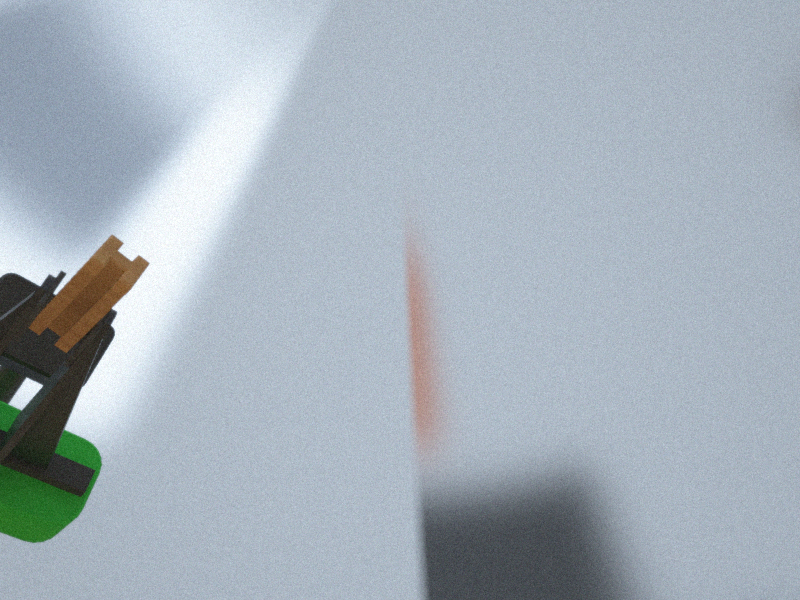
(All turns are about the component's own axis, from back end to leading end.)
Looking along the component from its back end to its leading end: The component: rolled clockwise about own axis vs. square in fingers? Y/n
No
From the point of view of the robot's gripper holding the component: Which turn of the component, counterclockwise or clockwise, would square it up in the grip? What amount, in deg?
Clockwise, 5 deg
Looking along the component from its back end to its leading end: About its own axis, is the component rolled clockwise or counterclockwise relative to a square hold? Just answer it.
Counterclockwise
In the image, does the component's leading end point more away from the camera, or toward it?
Toward
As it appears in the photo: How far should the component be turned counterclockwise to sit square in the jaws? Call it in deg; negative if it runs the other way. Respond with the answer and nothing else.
+5
